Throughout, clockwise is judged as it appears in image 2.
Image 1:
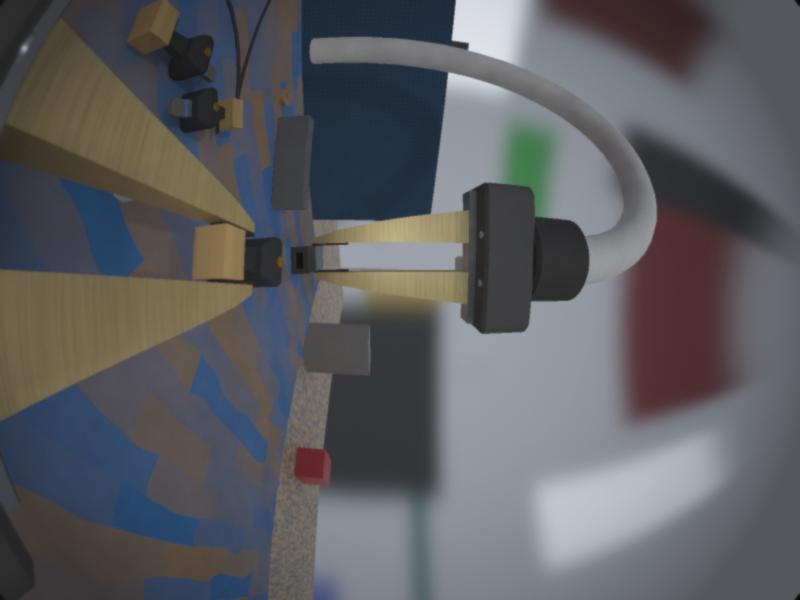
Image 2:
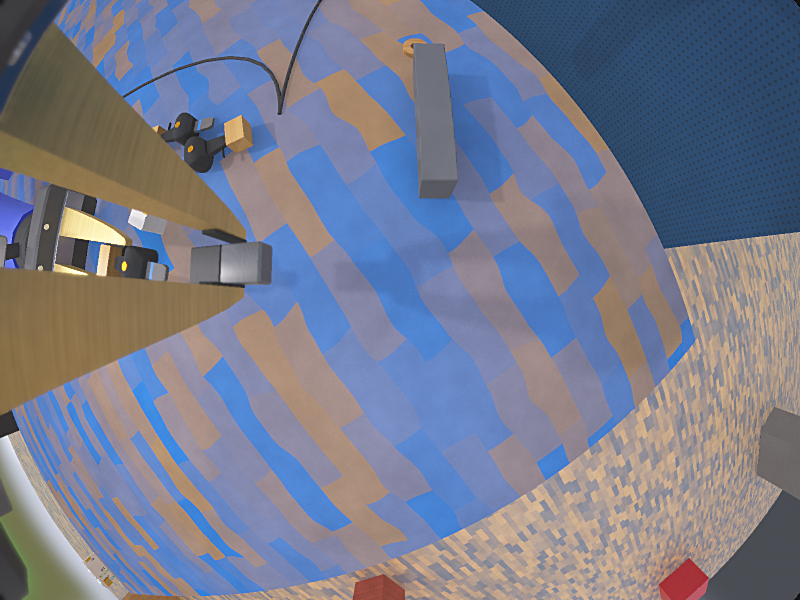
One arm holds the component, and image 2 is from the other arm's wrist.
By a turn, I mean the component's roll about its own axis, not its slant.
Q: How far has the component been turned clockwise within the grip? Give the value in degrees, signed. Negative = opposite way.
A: 0
